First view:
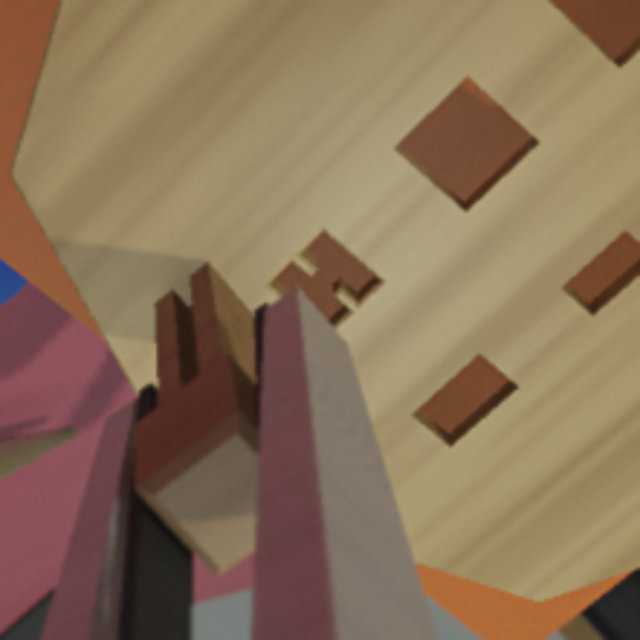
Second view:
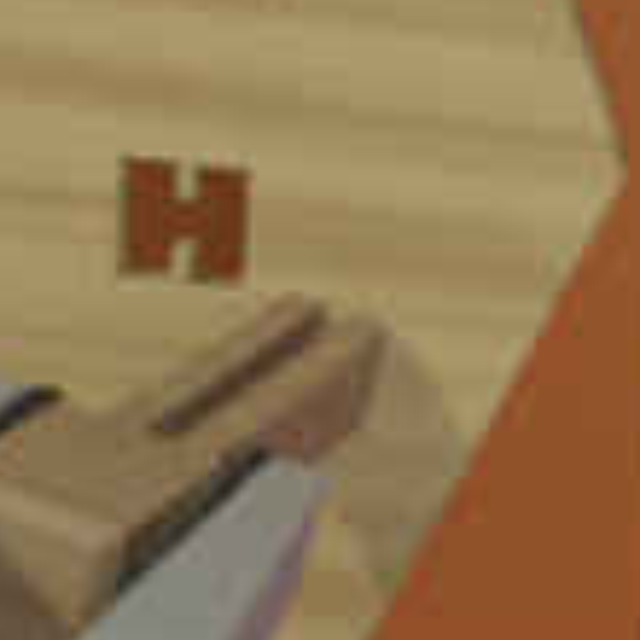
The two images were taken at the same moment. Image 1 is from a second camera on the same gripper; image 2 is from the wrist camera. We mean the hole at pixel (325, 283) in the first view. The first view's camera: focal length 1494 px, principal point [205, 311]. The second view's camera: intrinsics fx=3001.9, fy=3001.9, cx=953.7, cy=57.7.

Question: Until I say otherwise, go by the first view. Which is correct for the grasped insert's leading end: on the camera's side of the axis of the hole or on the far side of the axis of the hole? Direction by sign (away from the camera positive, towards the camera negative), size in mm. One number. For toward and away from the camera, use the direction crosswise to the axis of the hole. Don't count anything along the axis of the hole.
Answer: 3.5
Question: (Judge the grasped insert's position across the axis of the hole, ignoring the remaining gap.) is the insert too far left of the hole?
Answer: yes
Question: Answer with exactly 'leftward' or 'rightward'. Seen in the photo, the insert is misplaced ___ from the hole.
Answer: leftward
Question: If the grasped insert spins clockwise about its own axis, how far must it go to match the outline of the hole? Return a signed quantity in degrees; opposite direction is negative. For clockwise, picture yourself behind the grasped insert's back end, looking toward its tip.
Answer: -10
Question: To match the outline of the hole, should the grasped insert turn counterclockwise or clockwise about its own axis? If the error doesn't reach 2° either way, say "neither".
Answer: Counterclockwise
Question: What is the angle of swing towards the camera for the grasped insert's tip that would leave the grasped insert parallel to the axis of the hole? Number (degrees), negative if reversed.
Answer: 7
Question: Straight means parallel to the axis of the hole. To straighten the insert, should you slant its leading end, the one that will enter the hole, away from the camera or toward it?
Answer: toward
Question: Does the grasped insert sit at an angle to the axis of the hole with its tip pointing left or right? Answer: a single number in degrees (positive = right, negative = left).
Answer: -6
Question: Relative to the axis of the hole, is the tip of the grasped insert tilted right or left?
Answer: Left
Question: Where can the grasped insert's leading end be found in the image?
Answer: [202, 307]
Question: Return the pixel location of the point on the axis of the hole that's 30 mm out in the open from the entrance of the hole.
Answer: [325, 436]
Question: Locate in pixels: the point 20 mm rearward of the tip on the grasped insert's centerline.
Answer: [212, 382]
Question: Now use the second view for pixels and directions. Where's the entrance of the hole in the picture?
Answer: [181, 226]
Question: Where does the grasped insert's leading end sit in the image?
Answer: [327, 358]
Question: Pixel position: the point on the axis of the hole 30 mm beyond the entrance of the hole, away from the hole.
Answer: [37, 371]
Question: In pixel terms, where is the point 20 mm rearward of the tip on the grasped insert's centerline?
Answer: [199, 452]
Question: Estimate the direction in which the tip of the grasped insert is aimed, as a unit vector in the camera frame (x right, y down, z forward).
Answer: [0.18, -0.18, 0.97]
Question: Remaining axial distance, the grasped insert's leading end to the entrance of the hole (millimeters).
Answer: 0.8 mm
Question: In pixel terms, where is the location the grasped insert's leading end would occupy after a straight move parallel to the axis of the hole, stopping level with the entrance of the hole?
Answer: [330, 354]
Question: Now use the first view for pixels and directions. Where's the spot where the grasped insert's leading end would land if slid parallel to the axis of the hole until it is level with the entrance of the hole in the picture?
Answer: [203, 304]
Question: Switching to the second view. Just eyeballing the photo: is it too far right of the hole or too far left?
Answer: It's too far right.
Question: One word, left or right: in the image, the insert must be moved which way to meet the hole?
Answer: left
